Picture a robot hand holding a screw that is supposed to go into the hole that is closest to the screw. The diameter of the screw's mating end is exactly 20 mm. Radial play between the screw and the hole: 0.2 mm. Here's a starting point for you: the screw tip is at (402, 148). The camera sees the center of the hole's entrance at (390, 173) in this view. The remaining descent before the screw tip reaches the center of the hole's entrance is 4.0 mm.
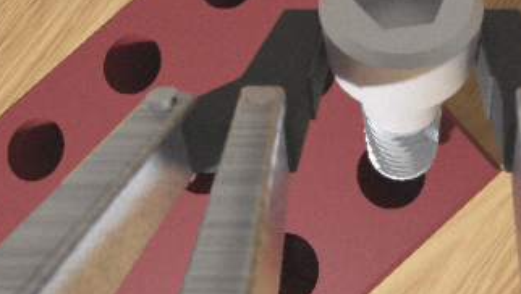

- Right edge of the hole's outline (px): (425, 173)
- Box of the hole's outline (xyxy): [356, 137, 425, 209]
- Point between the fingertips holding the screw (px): (401, 28)
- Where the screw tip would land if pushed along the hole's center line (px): (404, 148)
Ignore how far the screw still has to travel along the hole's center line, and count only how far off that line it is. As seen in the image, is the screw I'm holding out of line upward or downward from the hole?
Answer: upward
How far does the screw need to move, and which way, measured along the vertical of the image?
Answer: 7 mm toward the bottom
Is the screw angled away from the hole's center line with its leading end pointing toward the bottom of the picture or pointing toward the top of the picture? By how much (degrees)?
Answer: Down, 24°
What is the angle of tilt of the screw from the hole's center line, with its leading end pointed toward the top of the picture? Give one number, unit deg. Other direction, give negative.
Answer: -24
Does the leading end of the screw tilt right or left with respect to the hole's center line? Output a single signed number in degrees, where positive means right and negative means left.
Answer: -8
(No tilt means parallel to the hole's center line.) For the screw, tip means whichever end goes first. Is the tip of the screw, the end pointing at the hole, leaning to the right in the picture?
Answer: No
